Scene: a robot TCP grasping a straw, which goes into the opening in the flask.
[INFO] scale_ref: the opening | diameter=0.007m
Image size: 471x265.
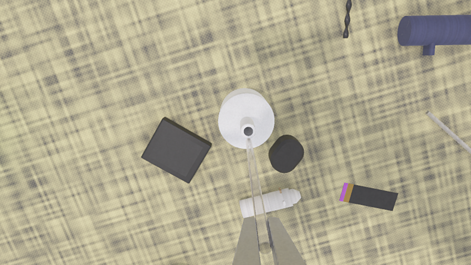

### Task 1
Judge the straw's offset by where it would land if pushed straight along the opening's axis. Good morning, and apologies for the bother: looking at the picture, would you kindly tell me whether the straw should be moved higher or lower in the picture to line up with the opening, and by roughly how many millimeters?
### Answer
Higher, by 5 mm
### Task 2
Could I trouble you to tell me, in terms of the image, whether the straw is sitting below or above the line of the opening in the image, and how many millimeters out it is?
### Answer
Below, 5 mm
